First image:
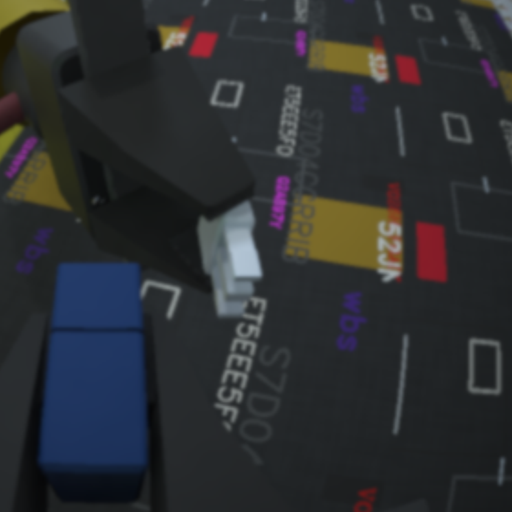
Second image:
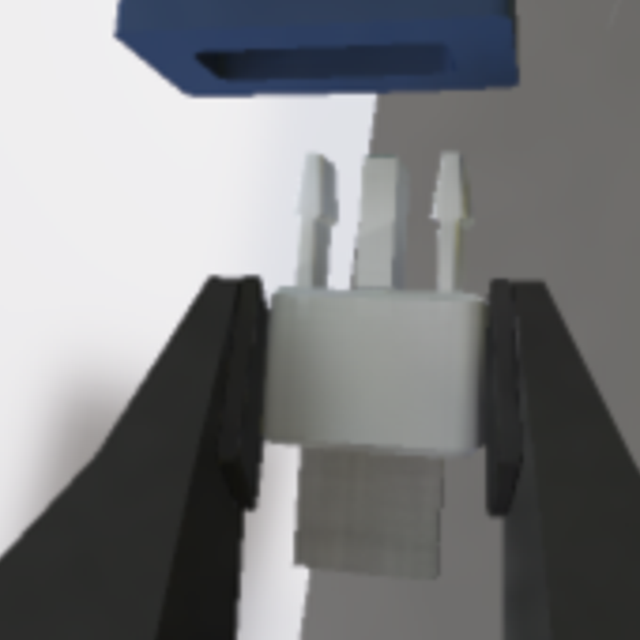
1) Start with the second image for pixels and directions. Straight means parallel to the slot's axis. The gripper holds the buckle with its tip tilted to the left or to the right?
The tip is tilted to the right.

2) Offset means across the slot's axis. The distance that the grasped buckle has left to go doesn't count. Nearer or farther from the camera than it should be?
farther

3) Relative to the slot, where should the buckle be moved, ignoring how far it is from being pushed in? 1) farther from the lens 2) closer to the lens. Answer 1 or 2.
2

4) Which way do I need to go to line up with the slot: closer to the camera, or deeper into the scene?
Closer to the camera.

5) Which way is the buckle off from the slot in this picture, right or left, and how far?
Right, 6.4 mm

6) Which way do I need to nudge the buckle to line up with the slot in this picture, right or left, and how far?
Left, 6.4 mm

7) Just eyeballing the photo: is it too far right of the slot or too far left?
It's too far right.
